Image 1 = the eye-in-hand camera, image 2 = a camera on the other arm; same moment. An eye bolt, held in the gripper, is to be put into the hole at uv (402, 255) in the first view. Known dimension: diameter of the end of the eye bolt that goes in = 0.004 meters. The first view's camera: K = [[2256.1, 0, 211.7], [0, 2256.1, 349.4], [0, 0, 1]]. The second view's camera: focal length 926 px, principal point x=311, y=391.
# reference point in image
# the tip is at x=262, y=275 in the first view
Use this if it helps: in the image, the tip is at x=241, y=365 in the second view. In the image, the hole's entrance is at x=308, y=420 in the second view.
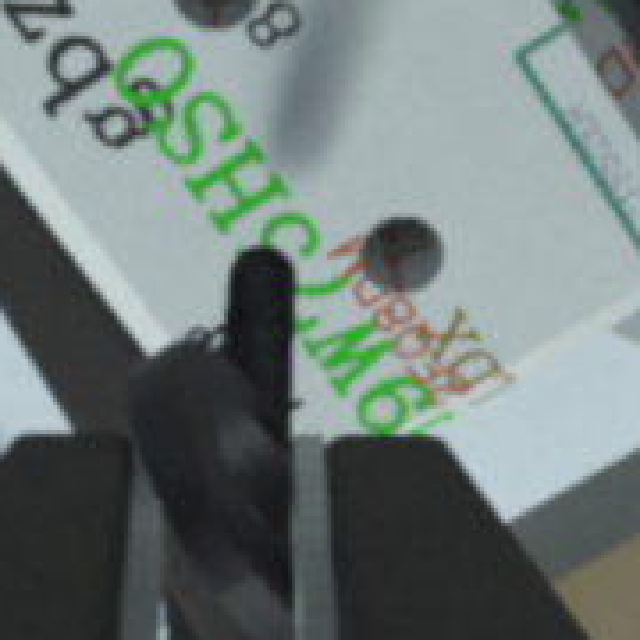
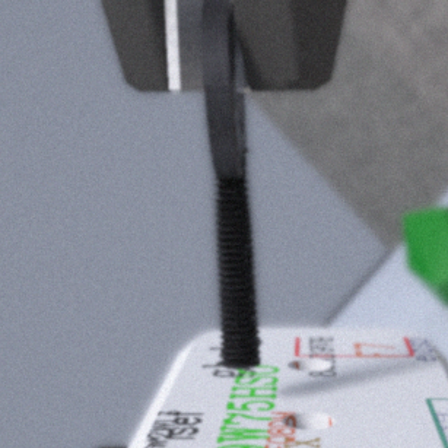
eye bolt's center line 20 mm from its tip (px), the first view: x=250, y=440
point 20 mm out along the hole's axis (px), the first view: x=428, y=413
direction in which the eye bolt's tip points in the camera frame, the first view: [0.05, -0.43, 0.90]
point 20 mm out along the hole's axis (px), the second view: x=308, y=202
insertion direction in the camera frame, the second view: [0.00, 0.96, 0.29]
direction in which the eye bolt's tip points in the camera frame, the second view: [0.03, 0.96, 0.27]
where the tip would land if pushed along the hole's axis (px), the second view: x=242, y=404
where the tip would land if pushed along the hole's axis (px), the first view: x=261, y=247
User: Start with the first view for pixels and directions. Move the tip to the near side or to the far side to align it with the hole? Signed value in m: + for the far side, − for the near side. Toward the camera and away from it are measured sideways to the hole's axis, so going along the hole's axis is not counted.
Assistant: 0.001
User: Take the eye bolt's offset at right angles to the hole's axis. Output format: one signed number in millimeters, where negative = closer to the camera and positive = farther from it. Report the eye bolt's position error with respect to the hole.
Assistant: -1
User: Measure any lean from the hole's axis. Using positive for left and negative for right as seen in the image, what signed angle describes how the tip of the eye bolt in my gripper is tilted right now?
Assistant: -2°
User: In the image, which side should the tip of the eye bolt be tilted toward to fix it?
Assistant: Left
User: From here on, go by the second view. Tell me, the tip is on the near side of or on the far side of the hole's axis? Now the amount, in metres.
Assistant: 0.005 m to the far side
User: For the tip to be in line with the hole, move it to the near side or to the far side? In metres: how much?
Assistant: 0.005 m to the near side
